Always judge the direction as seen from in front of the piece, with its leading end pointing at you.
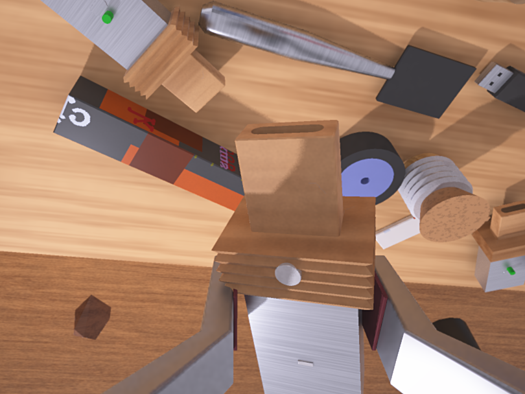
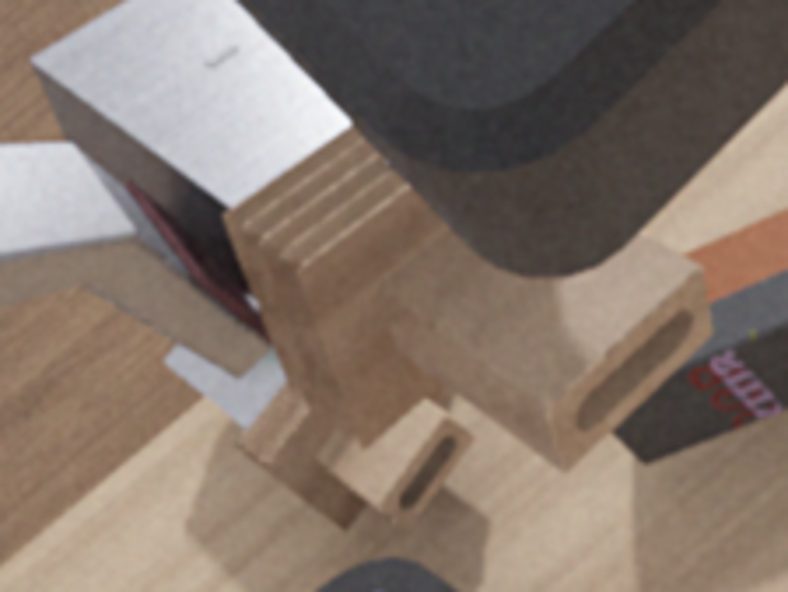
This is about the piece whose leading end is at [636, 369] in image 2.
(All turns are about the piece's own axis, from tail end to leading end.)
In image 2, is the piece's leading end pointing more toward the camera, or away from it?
Toward

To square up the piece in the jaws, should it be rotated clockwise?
No

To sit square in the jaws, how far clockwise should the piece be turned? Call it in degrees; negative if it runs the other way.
-19
